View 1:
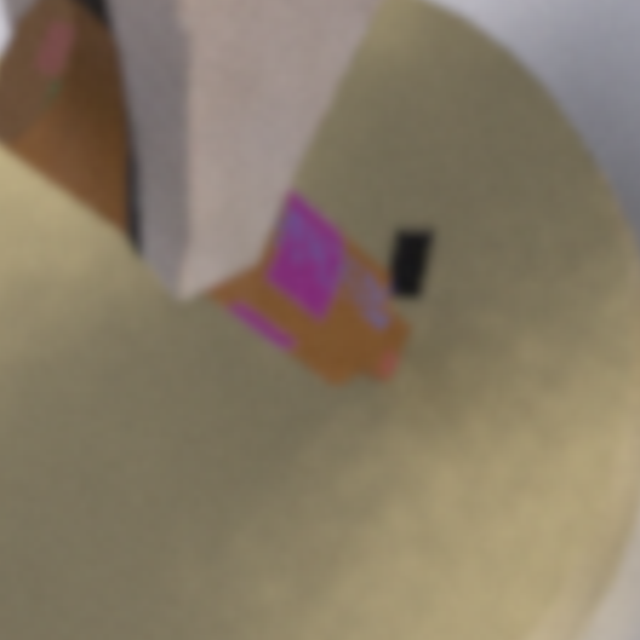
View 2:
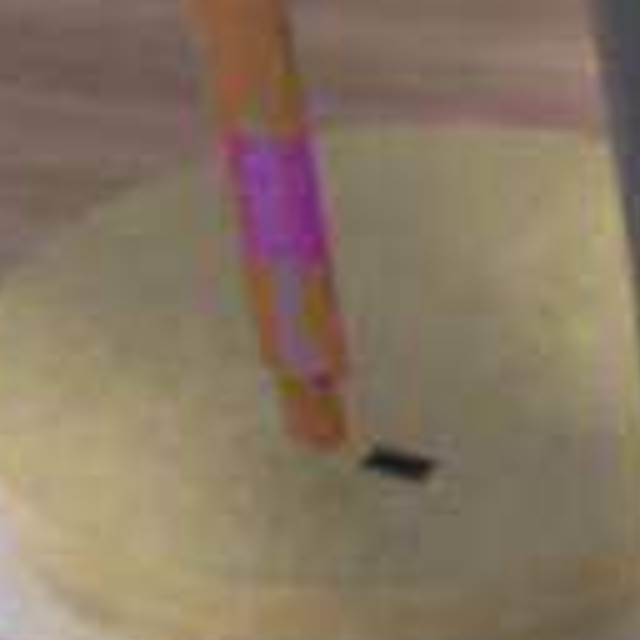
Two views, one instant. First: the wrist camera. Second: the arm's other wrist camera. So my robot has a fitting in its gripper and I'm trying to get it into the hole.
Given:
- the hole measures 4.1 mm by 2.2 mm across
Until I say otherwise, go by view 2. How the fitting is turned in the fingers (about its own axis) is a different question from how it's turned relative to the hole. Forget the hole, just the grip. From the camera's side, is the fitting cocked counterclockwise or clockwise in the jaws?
counterclockwise

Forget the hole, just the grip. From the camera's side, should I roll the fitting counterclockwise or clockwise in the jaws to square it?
clockwise

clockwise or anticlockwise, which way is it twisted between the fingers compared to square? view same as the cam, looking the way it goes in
anticlockwise

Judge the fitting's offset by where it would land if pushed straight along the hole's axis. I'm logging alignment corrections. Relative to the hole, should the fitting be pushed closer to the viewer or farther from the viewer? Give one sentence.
It should be pushed closer to the viewer.

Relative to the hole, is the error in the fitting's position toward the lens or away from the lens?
Away from the lens

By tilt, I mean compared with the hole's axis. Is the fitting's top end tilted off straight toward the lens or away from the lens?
Away from the lens, 3 degrees.

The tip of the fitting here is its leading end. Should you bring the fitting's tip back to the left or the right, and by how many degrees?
The left, 3°

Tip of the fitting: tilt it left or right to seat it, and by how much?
Left by 3°

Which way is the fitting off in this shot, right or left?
It's off to the left.

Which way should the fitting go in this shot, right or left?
It should go right.

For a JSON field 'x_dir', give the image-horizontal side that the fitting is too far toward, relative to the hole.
left

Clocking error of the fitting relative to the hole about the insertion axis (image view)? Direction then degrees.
CW 14 deg

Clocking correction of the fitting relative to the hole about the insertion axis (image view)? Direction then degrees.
CCW 14 deg
